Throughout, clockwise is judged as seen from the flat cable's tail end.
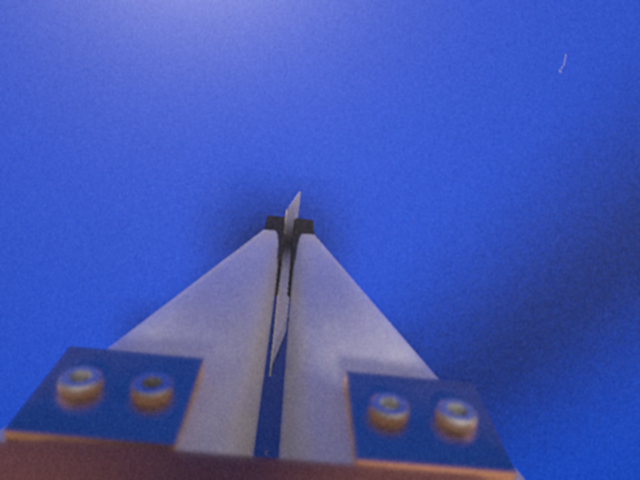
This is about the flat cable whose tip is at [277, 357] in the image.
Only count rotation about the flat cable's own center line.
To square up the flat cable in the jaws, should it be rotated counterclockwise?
Yes

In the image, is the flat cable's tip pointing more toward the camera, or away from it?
Away
